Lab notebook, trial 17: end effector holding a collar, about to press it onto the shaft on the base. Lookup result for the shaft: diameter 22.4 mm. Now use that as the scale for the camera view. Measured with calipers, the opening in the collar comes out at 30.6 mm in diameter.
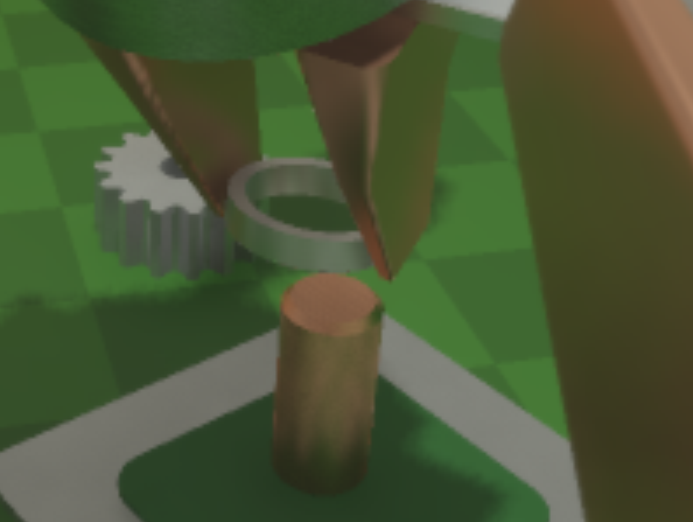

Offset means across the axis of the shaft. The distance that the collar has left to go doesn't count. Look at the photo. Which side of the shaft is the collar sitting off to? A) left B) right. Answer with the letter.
A
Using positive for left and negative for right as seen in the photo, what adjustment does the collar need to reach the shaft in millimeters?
-6 mm
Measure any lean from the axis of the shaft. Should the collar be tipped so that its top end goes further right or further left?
left
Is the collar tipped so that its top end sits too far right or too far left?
right
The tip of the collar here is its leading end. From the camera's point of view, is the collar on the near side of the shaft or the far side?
The far side.
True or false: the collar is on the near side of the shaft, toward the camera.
False
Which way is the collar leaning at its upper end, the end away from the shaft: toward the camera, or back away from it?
Back away from it
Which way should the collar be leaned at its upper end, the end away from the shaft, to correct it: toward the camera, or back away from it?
Toward the camera
